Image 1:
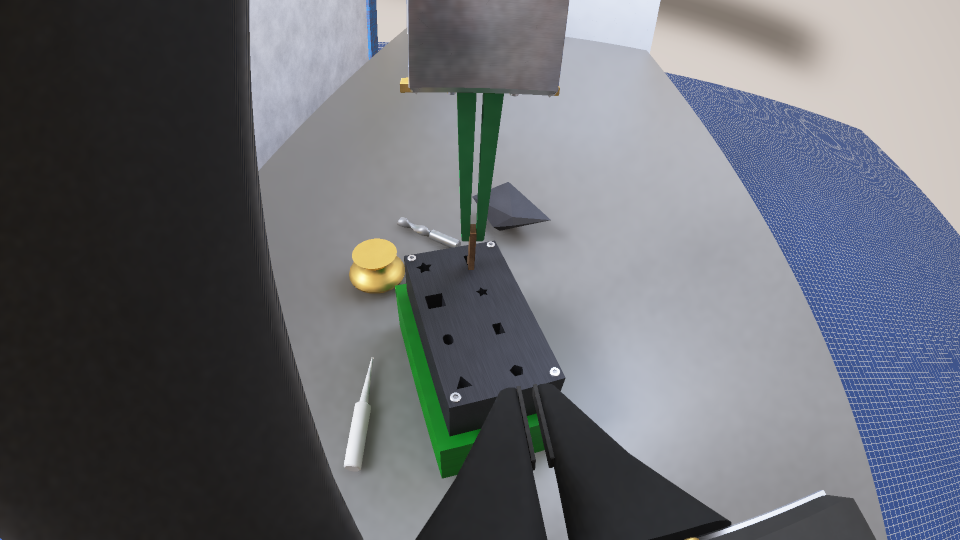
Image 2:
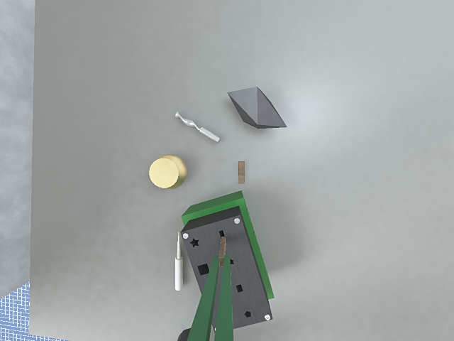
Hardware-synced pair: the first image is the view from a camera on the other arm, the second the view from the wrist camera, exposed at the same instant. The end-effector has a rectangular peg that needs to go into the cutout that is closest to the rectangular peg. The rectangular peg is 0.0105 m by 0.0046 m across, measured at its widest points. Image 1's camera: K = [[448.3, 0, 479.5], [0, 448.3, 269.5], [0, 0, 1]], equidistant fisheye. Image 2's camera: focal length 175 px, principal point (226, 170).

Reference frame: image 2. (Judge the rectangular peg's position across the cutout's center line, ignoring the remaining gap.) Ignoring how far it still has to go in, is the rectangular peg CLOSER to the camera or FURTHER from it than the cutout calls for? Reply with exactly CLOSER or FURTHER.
FURTHER
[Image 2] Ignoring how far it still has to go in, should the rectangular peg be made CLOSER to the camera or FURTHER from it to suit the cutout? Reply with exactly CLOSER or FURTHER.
CLOSER
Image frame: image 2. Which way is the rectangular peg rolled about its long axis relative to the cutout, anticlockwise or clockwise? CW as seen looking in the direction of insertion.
Clockwise
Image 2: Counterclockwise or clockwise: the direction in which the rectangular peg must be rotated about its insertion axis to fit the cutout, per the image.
counterclockwise
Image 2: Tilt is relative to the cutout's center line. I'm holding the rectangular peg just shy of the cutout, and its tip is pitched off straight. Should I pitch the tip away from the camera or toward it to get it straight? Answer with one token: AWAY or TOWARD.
AWAY
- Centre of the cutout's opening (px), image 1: (468, 259)
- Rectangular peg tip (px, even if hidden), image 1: (470, 265)
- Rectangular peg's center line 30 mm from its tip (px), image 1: (472, 237)
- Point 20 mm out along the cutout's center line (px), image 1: (469, 240)
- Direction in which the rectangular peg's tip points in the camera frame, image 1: [-0.06, 0.66, 0.75]
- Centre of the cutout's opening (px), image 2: (222, 234)
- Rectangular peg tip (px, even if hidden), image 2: (223, 240)
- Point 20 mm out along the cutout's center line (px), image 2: (220, 243)
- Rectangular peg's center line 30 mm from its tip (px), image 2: (222, 256)
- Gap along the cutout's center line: 0.5 mm
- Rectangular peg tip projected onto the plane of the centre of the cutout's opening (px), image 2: (223, 240)
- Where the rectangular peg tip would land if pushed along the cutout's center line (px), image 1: (470, 265)
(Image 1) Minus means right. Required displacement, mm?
2.0 mm
